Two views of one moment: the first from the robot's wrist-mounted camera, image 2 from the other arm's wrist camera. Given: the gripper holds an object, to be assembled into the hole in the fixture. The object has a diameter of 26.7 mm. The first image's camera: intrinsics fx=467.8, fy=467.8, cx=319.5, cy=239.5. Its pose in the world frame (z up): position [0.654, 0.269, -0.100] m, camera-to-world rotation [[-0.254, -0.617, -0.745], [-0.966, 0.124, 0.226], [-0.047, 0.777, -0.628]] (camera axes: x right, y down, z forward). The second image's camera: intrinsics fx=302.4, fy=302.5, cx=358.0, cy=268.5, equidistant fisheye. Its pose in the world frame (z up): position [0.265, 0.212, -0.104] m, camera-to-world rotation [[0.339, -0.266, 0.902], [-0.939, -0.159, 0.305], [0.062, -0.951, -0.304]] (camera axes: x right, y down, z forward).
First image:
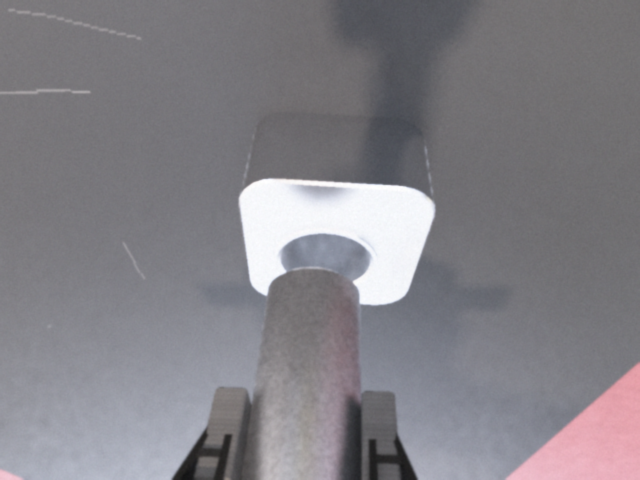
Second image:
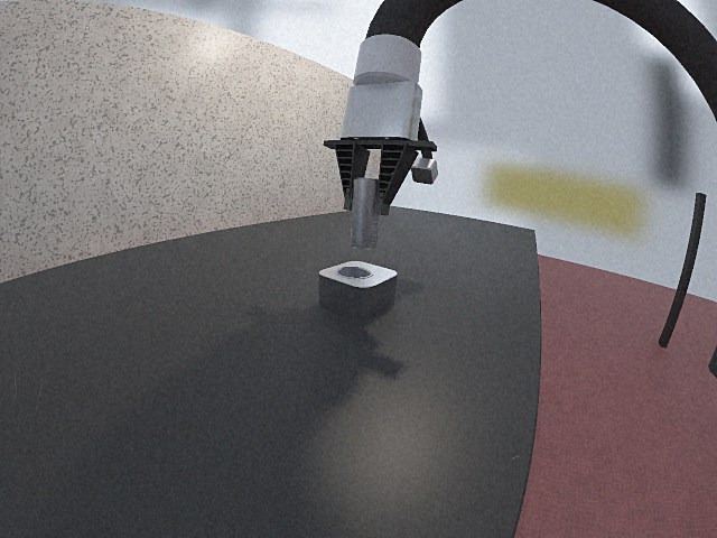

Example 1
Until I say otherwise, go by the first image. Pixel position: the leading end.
(314,289)
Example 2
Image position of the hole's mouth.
(325,264)
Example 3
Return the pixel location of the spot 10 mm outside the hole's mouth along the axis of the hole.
(323,288)
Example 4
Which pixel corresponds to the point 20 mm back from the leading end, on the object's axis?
(309,353)
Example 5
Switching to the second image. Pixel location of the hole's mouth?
(354,271)
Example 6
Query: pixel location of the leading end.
(363,246)
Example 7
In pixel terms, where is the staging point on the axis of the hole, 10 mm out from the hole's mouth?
(354,261)
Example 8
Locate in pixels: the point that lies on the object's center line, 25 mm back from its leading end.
(364,221)
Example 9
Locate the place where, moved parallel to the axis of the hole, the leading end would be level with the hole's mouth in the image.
(361,267)
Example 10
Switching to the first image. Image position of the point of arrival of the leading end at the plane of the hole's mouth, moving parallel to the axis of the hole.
(317,232)
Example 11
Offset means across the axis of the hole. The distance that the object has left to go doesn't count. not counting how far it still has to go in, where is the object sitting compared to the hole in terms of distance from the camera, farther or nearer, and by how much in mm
nearer, 17.2 mm
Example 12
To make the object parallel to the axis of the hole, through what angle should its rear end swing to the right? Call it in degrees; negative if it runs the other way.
0
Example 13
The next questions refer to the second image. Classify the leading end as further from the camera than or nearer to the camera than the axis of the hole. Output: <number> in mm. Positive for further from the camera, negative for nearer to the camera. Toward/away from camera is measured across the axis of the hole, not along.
15.8
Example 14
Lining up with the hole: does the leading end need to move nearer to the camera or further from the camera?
Nearer
